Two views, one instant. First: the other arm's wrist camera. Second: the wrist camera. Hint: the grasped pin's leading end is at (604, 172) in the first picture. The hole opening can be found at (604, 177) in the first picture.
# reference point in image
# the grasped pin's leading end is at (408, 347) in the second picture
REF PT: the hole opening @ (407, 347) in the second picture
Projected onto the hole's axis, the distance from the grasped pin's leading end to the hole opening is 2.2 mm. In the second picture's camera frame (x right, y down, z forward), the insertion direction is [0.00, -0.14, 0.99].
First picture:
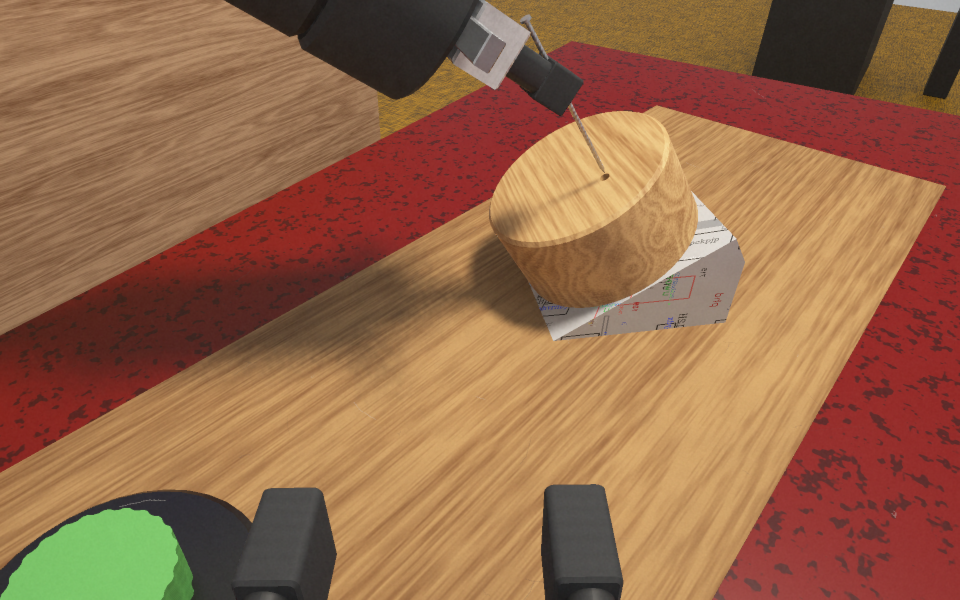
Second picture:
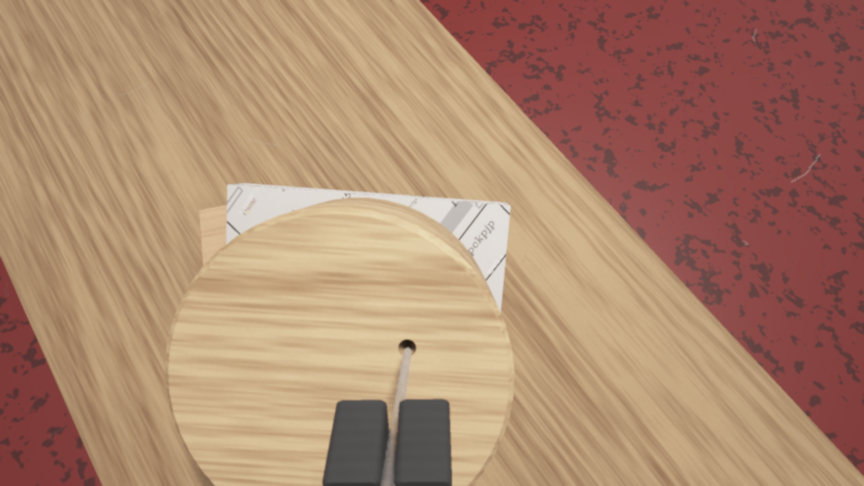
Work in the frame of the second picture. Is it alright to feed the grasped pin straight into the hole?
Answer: Yes. It's lined up and straight, so push it straight in.
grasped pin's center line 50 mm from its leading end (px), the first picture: (556, 78)
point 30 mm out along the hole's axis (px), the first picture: (577, 123)
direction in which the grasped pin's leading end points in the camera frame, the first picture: [0.50, 0.63, 0.60]
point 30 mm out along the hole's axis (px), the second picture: (399, 397)
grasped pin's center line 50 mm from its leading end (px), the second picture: (392, 452)
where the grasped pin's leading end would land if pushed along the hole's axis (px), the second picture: (408, 345)
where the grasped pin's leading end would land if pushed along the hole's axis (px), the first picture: (606, 176)
